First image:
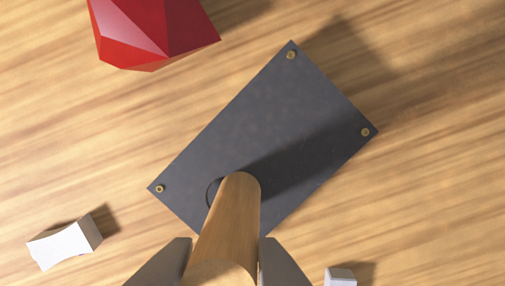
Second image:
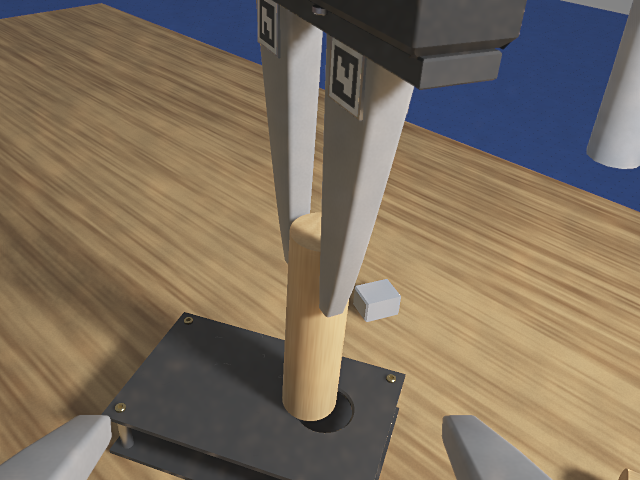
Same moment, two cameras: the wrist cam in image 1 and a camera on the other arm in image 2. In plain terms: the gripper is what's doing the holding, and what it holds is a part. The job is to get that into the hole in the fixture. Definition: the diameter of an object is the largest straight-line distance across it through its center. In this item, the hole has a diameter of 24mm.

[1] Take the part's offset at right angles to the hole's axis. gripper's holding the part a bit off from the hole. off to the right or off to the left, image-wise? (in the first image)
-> to the right

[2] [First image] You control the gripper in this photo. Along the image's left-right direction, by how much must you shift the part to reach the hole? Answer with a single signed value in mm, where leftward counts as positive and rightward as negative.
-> +5.7 mm

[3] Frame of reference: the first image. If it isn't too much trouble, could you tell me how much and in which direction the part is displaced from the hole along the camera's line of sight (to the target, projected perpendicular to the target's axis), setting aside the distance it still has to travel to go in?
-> 4.7 mm toward the camera

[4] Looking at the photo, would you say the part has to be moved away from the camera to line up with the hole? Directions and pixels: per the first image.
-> Yes

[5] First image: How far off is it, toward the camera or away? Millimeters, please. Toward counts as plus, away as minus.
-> +4.7 mm

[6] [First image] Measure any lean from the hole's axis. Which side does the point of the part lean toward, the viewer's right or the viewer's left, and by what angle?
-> The viewer's right, 2°
